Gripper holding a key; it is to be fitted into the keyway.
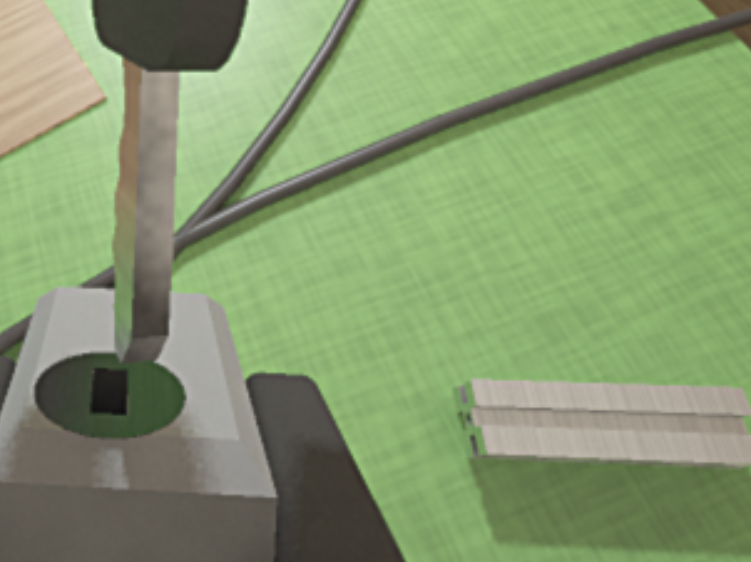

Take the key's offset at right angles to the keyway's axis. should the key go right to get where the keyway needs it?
no
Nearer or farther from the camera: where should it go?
farther
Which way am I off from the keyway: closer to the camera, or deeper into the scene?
Closer to the camera.
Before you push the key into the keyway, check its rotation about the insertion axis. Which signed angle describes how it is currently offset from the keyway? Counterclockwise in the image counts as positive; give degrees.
+16°
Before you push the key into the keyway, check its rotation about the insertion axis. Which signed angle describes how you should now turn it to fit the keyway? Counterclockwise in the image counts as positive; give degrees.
-16°
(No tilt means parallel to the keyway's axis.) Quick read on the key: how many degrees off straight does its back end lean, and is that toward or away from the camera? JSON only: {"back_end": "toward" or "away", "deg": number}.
{"back_end": "toward", "deg": 2}
